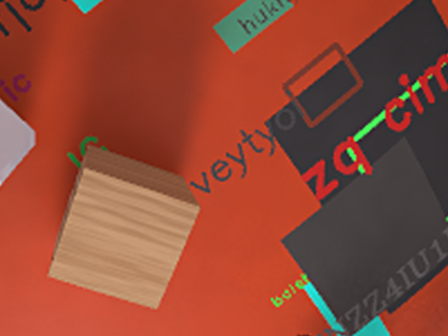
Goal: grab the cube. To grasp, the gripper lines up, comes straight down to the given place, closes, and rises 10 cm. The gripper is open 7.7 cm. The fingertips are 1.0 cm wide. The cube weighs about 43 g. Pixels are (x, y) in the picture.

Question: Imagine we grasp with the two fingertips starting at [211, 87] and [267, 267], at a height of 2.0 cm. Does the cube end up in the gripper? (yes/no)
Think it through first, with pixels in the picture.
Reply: Way in: clear.
Between the pads: nothing. They close 1.5 cm to the side of it.
Answer: no
